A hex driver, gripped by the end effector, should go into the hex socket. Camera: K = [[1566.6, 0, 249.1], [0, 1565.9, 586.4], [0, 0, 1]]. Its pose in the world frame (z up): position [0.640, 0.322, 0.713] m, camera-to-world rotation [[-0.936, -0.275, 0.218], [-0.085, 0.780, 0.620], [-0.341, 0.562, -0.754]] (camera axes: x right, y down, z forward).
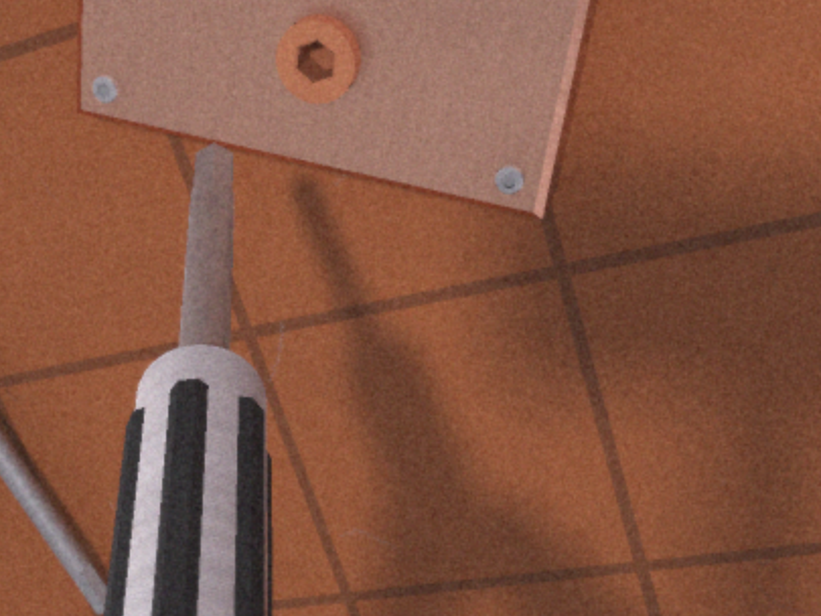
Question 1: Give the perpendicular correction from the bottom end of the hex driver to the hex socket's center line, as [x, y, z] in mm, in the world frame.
[0.0, 0.2, 0.0]
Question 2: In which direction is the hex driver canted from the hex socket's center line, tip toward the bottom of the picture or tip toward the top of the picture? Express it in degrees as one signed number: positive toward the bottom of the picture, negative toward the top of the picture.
-2
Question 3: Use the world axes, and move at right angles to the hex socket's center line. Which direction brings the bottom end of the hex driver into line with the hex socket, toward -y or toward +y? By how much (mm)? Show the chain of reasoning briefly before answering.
Move to the right ≈ 0.0 mm, along [-1.00, -0.09, 0.00]
Move toward the bottom of the picture ≈ 0.2 mm, along [-0.09, 1.00, 0.00]
y: 0.0 × -0.09 + 0.2 × 1.0 = 0.2 mm
Answer: 0.2 mm +y
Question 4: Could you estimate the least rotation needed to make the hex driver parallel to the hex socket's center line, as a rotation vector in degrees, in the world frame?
[1, 20, 0]
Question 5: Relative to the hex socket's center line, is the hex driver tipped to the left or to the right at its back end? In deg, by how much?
20 deg right
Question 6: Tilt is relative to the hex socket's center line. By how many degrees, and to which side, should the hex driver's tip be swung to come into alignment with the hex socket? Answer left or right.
20 degrees, right
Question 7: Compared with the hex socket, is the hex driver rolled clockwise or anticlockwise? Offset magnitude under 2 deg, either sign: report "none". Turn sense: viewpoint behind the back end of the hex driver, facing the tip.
Anticlockwise
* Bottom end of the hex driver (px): (214, 161)
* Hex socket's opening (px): (314, 62)
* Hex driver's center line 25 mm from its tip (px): (209, 258)
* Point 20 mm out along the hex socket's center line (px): (267, 110)
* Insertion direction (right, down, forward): [0.34, -0.56, 0.75]
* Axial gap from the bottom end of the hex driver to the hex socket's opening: 39.6 mm
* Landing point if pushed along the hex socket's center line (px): (315, 61)
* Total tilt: 20 deg
